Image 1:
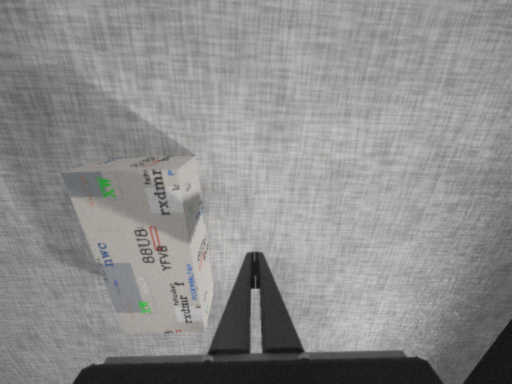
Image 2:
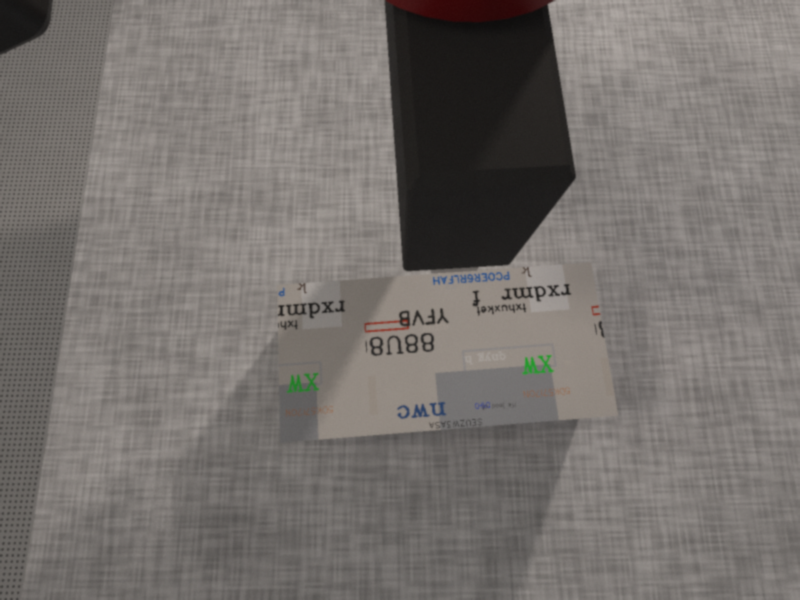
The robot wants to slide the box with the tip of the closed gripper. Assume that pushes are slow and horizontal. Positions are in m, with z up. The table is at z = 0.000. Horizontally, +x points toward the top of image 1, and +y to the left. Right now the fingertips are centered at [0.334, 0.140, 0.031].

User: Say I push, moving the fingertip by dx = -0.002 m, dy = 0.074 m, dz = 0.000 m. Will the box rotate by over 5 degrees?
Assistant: No
